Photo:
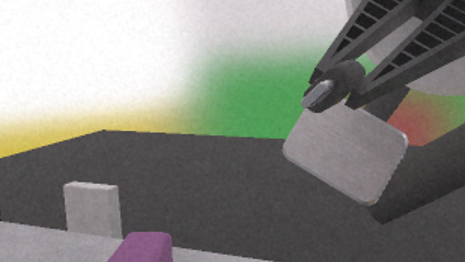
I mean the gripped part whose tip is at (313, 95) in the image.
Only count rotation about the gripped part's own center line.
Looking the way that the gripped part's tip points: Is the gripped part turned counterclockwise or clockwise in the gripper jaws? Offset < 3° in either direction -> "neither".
Counterclockwise

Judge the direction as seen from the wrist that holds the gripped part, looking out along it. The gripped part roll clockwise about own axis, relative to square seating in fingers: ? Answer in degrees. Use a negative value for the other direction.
-19

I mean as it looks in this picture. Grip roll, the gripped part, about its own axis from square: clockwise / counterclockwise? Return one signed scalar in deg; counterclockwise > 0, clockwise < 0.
-19
